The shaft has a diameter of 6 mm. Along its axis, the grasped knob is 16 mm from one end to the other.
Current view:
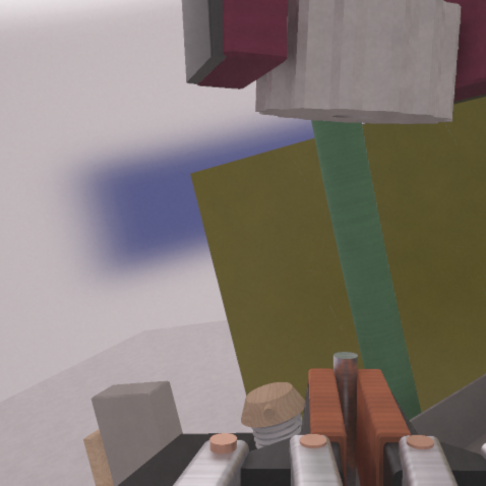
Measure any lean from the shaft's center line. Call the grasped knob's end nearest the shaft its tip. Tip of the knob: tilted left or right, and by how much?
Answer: Left by 3°

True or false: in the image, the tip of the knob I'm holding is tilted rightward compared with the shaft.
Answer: False

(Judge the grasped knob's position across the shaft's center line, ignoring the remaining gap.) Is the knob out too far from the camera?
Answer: No

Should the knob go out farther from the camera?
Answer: Yes

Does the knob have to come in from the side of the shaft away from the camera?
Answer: No

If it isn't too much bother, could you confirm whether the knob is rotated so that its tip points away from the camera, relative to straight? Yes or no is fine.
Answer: Yes

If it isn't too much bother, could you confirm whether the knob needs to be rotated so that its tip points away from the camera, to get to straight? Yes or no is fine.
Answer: No

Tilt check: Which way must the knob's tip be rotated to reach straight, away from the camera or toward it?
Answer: The tip must be rotated 4° toward the camera.

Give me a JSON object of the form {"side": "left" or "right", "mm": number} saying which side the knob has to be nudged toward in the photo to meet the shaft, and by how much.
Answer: {"side": "left", "mm": 1.0}

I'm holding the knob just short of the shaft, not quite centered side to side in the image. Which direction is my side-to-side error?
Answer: Rightward.
